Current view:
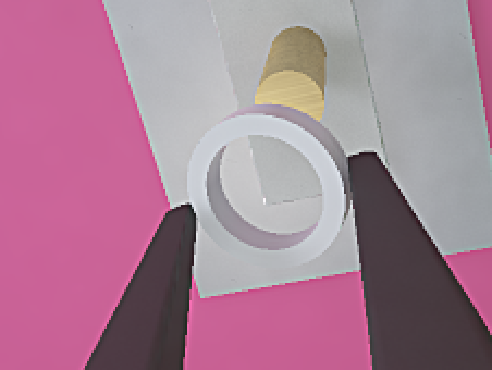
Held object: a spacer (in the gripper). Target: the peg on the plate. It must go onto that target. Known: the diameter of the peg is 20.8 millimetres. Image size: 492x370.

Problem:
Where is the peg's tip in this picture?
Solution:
(289, 104)
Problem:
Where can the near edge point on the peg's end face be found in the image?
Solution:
(295, 71)
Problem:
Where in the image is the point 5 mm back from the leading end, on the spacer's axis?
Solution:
(268, 188)
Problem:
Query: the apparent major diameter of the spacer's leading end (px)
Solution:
159 px
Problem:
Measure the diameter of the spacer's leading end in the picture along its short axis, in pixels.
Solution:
139 px
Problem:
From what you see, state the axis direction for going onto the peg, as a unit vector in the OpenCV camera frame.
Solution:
[0.07, -0.36, 0.93]
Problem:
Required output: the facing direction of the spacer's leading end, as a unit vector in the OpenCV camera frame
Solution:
[0.31, -0.32, 0.90]
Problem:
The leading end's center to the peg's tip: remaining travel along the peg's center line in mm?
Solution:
54.5 mm
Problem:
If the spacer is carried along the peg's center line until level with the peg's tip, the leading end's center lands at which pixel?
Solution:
(288, 103)
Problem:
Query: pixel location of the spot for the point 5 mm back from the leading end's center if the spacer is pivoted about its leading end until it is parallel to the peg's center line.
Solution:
(273, 189)
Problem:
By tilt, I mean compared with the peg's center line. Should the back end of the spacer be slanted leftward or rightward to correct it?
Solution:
It should be slanted rightward.
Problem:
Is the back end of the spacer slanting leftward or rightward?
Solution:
It slants leftward.
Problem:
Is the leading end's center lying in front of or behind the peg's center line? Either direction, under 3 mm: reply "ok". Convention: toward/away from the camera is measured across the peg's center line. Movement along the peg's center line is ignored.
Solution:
ok
